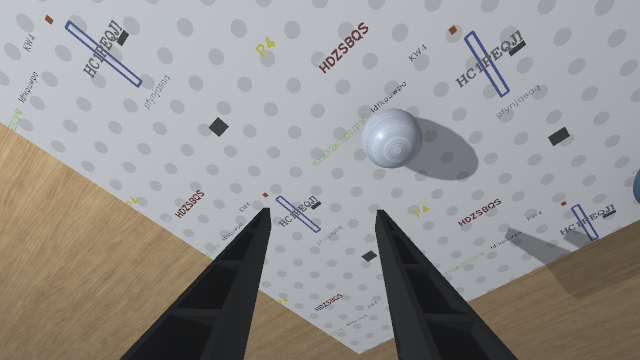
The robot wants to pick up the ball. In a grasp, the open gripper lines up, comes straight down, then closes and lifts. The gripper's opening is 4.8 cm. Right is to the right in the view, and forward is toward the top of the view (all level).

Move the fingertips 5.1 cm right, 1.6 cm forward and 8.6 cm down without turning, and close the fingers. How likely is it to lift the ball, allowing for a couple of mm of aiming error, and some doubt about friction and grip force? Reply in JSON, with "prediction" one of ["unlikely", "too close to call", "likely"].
{"prediction": "too close to call"}
